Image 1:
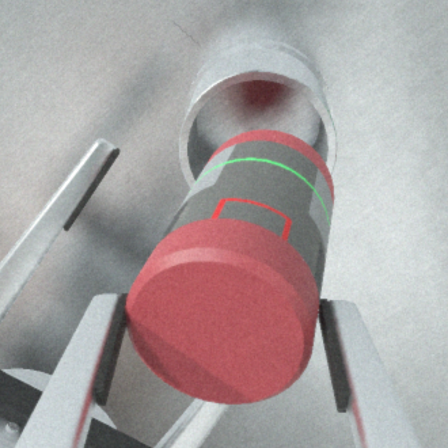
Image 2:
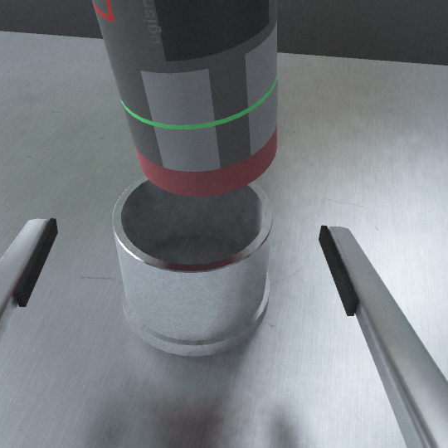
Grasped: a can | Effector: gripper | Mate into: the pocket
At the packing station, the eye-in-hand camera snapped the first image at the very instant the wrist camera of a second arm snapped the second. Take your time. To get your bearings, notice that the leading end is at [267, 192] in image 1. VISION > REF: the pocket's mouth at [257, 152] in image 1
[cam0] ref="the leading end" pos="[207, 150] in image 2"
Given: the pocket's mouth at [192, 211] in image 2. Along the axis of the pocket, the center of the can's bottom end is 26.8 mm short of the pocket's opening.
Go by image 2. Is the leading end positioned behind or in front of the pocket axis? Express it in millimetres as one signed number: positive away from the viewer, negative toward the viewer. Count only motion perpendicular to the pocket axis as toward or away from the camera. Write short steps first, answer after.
Image 2: leading end at [207, 150], pocket at [192, 211]
Image 1: leading end at [267, 192], pocket at [257, 152]
Let g be the gap along the axis, d the offset away from image 2's camera, and s the offset to the right in image 2
s ≈ 5.5 mm
In image 2 it looks 19.0 mm out along the axis: 0.74 g + 0.67 d - 0.01 s = 19.0
In image 1 it looks 12.9 mm out along the axis: 0.33 g - 0.75 d + 0.57 s = 12.9
Solving: g = 26.8 mm, d = -1.2 mm
So: -1.2

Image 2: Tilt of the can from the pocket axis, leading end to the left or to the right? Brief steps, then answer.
Leading end at [207, 150]
30 mm back along its center line: [195, 67]
If it were straight, that would be at [207, 60]
The difference has a component of 12.0 px to the left
At about 3.66 px/mm, that's 12.0 / 3.66 = 3.3 mm
Its back end leans asin(3.3 / 30) = 6° that way, so its leading end points to the right
So: right

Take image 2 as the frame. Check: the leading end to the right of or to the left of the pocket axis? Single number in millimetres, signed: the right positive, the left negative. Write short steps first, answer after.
Leading end at [207, 150], pocket at [192, 211]
Gap along the axis ≈ 26.8 mm
Pushed straight in, it lands at [207, 213]
Its miss has a component of 15.4 px to the right
Scale that way ≈ 2.81 px/mm
Offset = 15.4 / 2.81 = 5.5 mm
So: 5.5
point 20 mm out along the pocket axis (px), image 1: [256, 172]
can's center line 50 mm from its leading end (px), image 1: [239, 269]
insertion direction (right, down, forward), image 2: [0.04, 0.73, 0.69]
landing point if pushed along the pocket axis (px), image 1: [266, 164]
